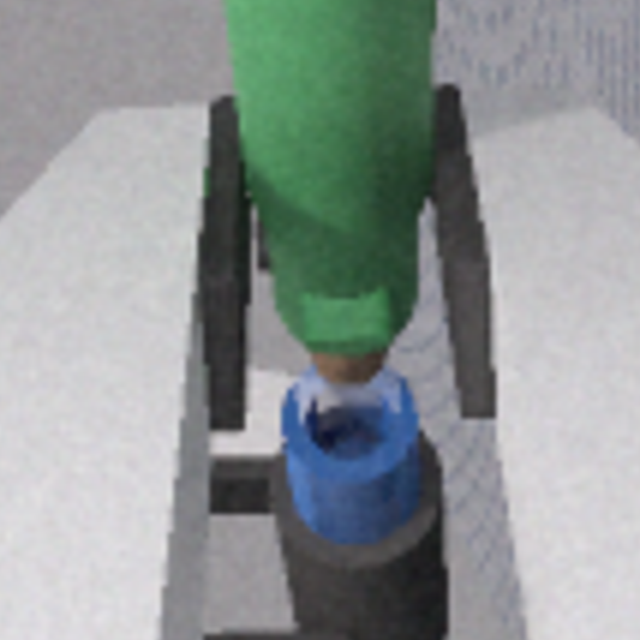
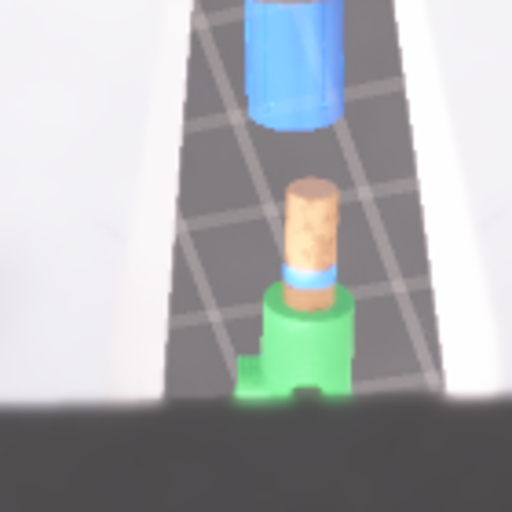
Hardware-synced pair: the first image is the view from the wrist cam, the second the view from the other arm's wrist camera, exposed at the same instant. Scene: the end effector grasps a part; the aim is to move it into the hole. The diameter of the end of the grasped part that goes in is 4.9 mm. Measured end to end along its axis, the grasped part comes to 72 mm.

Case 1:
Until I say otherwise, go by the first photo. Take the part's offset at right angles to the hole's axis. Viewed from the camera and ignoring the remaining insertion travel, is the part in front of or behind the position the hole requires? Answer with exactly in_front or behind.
behind
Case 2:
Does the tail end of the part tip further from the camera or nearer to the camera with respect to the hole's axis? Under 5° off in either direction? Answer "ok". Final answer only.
ok
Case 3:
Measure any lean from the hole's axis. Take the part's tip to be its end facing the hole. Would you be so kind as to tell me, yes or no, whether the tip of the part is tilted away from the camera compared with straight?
Yes
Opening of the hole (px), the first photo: [348, 417]
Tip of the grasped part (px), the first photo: [349, 351]
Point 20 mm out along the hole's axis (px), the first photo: [334, 293]
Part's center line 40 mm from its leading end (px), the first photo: [334, 86]
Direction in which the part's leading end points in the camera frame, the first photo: [0.02, 0.41, 0.91]
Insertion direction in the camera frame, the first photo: [0.05, 0.46, 0.89]
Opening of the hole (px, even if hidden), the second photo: [296, 111]
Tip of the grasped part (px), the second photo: [312, 188]
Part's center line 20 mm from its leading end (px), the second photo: [306, 380]
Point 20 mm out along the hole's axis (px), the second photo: [302, 310]
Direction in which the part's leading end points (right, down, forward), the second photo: [0.03, -0.98, -0.22]
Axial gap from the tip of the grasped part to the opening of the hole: 7.8 mm
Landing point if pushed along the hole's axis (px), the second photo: [310, 109]
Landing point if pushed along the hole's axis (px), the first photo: [354, 397]
